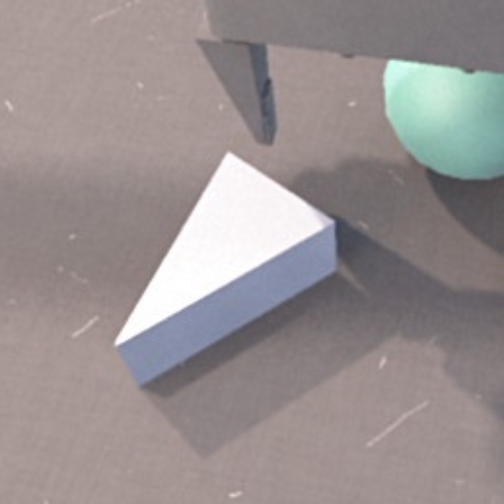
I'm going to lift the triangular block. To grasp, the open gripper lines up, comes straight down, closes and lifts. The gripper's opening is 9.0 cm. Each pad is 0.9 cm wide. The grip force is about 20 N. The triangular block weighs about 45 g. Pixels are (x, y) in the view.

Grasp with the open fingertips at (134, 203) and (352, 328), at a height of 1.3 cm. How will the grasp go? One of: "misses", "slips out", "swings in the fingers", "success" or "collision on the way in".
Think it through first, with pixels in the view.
Way in: clear.
The fingers overlap it by 1.8 cm from their tips.
Width at the pads: 3.3 cm
Once gripped, the pads press on it about 20° from head-on.
Weight: about 45 g
Center of mass: (235, 259), 0.0 cm horizontally from the middle of where it's gripped
The pads can hold that.
Answer: success
